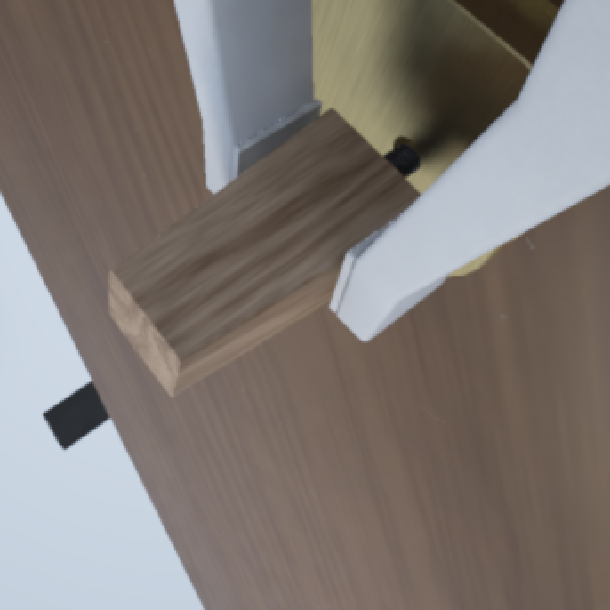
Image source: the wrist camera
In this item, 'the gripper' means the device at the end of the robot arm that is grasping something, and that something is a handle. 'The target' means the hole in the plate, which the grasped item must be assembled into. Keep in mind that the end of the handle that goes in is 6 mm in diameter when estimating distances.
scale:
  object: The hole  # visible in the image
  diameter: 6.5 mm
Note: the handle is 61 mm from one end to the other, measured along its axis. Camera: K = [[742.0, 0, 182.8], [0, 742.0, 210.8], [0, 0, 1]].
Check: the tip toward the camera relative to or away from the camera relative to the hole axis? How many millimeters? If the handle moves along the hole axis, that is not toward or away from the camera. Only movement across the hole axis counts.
toward, 0.5 mm
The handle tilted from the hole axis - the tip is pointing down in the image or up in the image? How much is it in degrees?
0 degrees
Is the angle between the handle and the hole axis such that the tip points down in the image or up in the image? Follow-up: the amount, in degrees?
0 degrees
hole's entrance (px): (406, 151)
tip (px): (409, 157)
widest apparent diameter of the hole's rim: 35 px
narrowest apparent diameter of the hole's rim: 22 px
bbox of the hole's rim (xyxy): [393, 136, 420, 167]
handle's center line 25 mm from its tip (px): (310, 223)
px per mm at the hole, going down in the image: 5.4
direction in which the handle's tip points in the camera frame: [0.79, -0.48, 0.37]
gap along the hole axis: 0.6 mm
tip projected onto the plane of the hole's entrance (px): (411, 155)
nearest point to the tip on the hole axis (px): (404, 153)
